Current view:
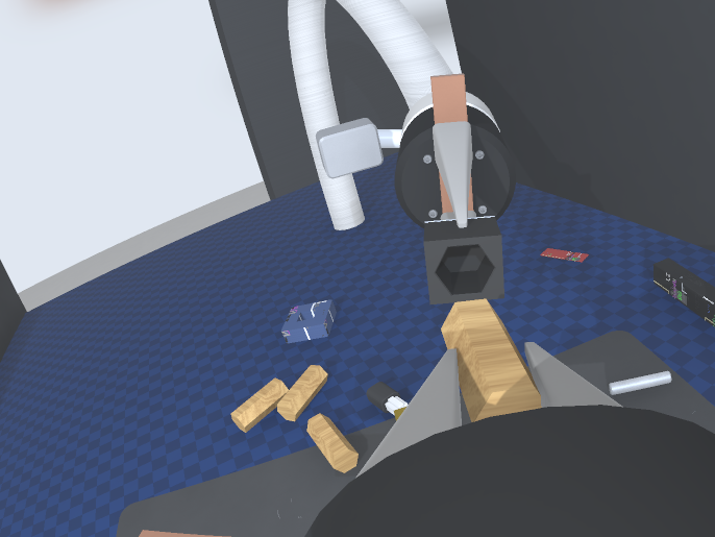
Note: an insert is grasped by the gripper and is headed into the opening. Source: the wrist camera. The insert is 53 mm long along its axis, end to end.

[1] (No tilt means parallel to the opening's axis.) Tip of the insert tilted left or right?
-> Left
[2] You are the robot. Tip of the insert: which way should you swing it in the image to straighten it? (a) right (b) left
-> a
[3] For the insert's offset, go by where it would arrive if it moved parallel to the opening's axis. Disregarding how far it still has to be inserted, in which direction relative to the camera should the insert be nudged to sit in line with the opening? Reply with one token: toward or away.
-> toward
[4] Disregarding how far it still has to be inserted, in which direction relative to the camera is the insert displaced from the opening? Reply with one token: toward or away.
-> away
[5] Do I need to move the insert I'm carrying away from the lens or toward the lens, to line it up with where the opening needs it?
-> I need to move it toward the lens.
